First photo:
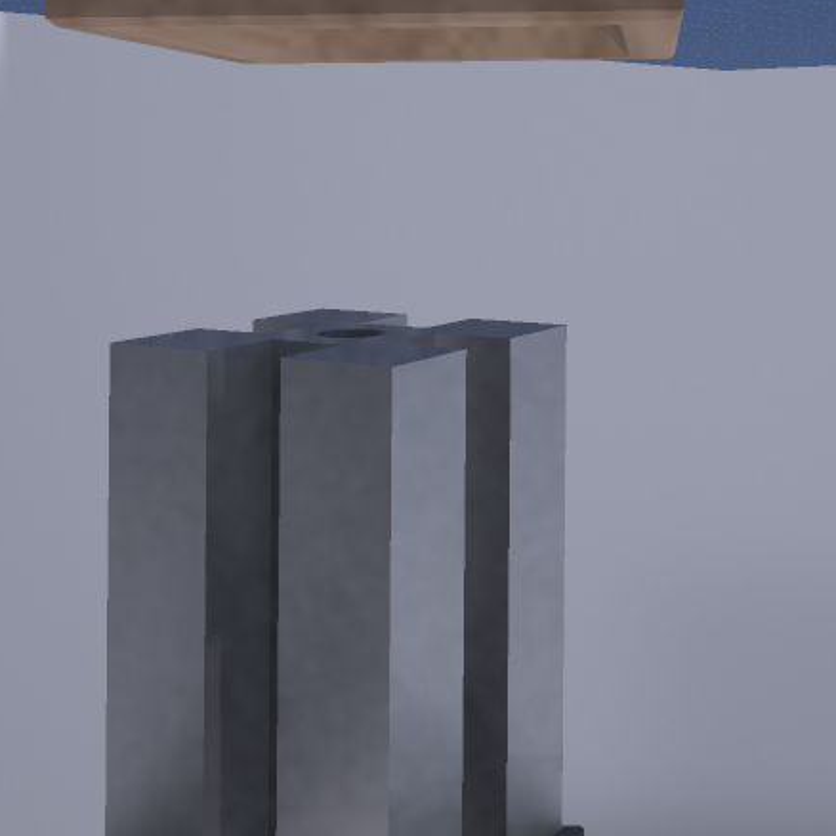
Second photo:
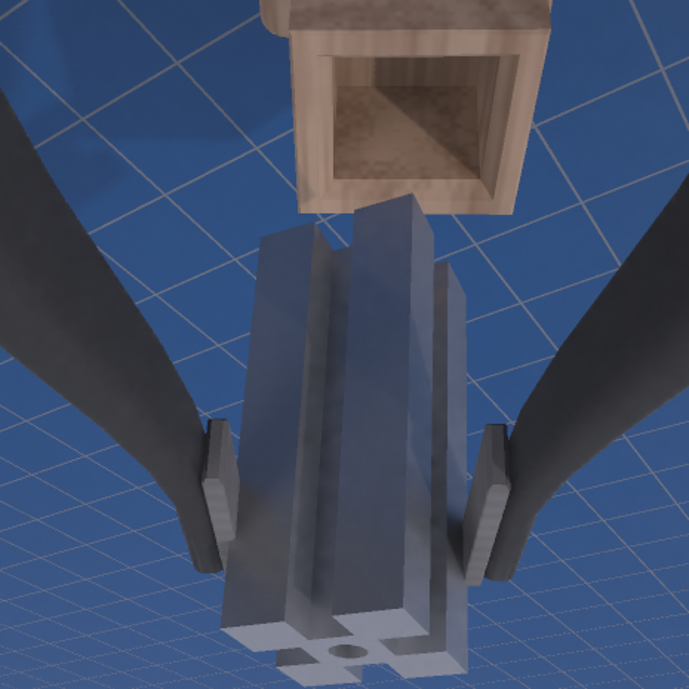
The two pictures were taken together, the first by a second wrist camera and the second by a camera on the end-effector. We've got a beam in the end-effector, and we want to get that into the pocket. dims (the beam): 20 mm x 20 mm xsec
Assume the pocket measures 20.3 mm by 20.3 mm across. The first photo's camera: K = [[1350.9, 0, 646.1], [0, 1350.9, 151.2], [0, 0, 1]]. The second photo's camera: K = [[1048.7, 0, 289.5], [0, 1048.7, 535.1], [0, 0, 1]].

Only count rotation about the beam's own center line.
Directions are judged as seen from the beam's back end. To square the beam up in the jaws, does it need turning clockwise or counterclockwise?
clockwise
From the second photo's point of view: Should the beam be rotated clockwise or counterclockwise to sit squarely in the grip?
clockwise
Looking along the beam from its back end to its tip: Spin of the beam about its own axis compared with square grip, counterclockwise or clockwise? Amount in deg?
counterclockwise, 24°
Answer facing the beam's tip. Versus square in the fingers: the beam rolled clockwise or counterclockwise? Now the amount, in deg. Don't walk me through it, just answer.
clockwise, 24°
